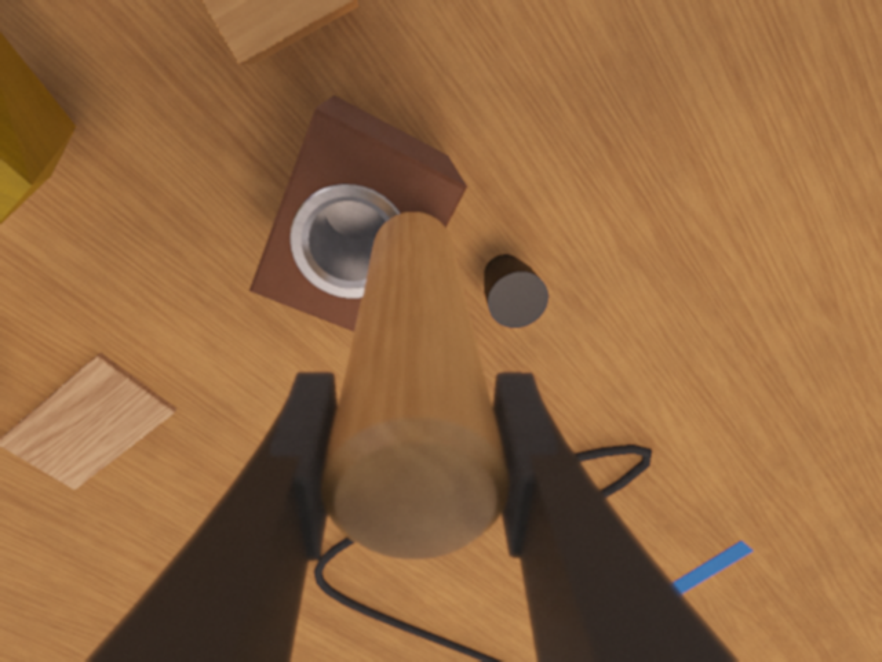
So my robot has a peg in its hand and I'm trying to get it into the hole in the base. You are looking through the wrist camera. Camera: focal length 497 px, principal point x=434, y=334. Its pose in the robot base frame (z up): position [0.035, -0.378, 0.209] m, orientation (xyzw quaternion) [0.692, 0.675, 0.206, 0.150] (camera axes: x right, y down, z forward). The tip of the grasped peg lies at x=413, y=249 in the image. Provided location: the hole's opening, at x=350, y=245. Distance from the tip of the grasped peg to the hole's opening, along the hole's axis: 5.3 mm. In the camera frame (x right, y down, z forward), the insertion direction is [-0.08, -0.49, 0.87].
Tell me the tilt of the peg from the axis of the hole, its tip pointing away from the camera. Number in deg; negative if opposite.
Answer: 1
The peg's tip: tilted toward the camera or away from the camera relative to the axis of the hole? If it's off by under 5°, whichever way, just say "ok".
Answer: ok
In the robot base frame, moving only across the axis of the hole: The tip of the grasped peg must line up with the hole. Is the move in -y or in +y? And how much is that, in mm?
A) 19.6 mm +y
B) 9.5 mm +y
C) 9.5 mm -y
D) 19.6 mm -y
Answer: D
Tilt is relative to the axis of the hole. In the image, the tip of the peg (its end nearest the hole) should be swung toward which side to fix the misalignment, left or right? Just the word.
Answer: left
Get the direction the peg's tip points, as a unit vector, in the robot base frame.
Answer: [0.03, 0.04, -1.00]
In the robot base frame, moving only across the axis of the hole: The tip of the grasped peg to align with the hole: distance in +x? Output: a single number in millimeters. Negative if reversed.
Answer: -0.4
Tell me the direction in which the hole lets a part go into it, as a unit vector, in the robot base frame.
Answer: [0.00, 0.00, -1.00]
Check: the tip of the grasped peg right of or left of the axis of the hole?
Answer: right
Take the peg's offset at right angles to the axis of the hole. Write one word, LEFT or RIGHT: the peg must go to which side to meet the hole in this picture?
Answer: LEFT
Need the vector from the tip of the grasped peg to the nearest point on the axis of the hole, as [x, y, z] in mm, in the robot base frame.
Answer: [-0.4, -19.6, 0.0]
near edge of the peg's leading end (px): x=415, y=217
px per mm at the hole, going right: 3.2
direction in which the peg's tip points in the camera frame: [-0.04, -0.47, 0.88]
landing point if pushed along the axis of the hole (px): x=412, y=244
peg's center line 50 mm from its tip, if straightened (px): x=423, y=326
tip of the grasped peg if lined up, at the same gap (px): x=349, y=250
